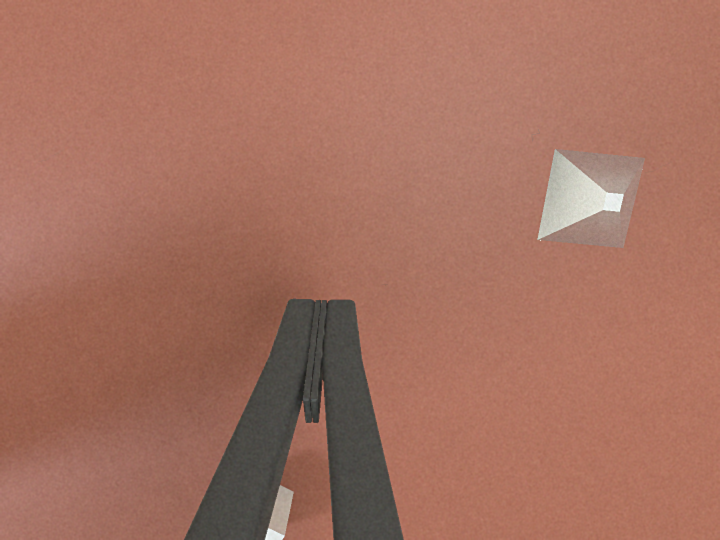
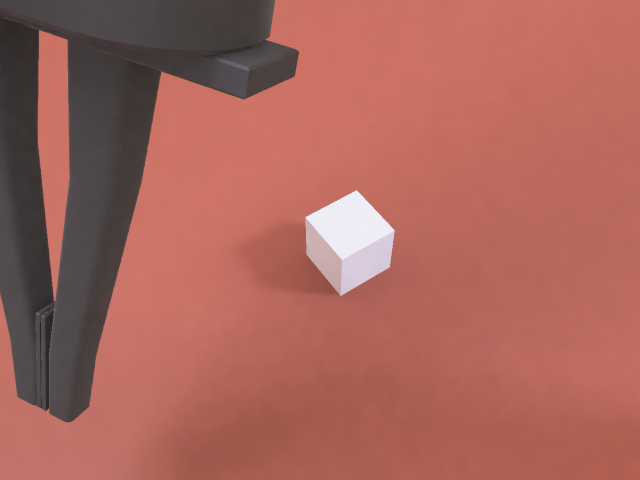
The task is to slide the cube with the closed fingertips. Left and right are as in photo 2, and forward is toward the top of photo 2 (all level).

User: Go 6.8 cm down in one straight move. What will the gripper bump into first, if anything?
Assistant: The table
